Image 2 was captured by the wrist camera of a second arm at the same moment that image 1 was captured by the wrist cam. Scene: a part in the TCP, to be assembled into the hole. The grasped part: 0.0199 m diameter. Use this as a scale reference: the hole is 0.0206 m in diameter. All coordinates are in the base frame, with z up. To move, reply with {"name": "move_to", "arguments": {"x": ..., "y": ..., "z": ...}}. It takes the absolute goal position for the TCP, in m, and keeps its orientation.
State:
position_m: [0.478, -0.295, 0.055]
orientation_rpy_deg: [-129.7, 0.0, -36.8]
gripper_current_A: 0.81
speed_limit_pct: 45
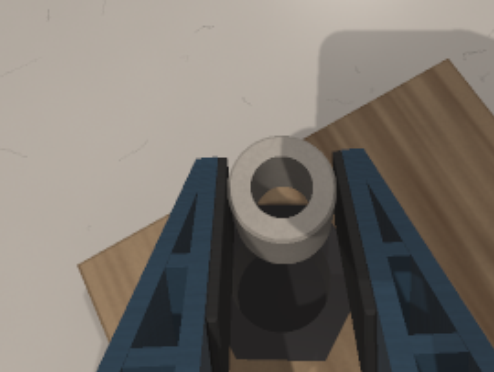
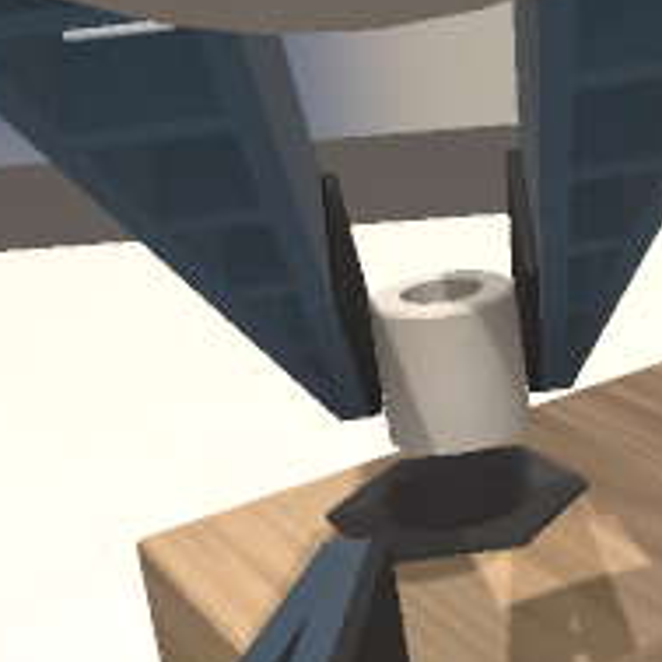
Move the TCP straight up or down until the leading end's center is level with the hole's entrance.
{"name": "move_to", "arguments": {"x": 0.478, "y": -0.295, "z": 0.050}}

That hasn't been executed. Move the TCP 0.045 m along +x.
{"name": "move_to", "arguments": {"x": 0.523, "y": -0.295, "z": 0.055}}
